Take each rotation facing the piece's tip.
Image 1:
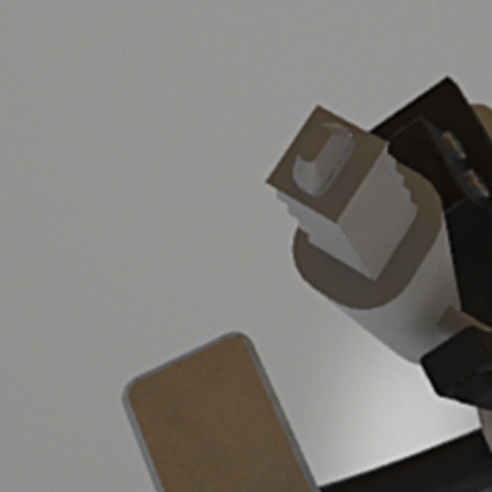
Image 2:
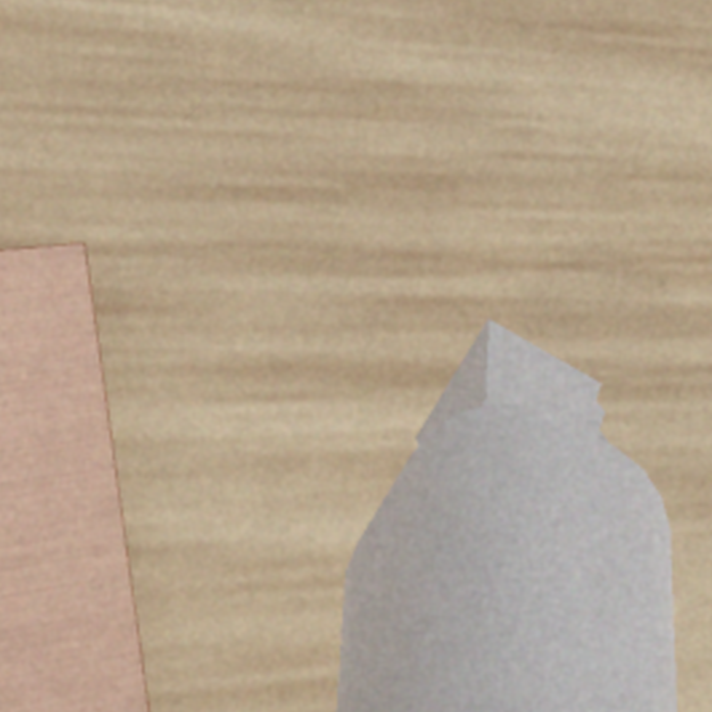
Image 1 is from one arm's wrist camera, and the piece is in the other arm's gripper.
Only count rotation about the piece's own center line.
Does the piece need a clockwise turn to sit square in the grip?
yes

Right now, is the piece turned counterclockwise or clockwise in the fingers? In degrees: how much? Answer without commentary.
counterclockwise, 30°
